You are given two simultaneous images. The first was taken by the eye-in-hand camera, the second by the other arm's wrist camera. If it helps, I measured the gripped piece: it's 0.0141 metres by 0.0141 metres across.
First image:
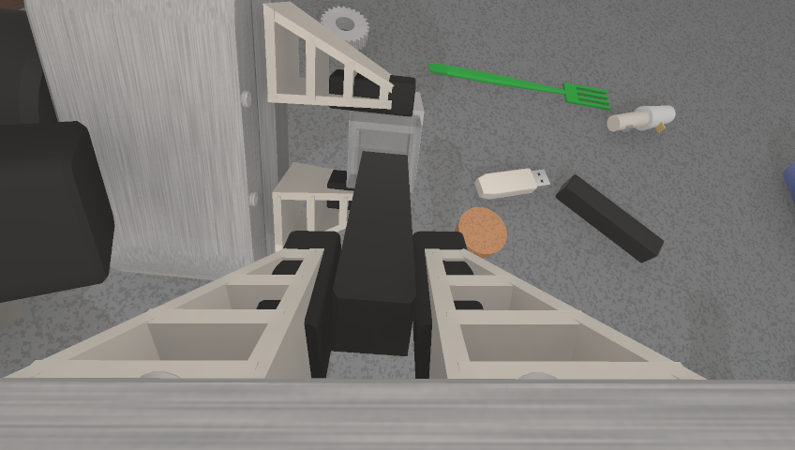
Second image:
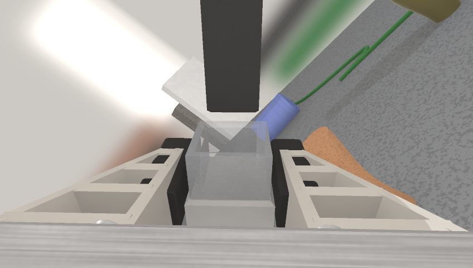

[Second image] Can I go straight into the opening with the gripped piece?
Yes. It's lined up and straight, so push it straight in.
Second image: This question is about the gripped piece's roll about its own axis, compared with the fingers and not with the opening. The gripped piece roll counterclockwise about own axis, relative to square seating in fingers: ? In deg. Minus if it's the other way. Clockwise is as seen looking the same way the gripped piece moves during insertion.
-5
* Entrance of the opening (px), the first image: [382, 158]
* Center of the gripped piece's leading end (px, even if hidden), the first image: [383, 172]
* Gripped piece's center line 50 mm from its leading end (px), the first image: [376, 258]
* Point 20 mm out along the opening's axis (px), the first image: [380, 181]
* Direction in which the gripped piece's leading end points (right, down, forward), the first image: [0.00, -0.48, 0.88]
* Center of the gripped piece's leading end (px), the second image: [233, 104]
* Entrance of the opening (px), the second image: [230, 136]
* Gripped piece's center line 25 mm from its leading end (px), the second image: [232, 11]
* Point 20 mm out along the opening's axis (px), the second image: [229, 72]
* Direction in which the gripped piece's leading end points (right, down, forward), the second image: [0.01, 0.89, 0.45]
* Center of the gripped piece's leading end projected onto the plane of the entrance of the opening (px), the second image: [234, 135]
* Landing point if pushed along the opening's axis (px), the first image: [384, 161]
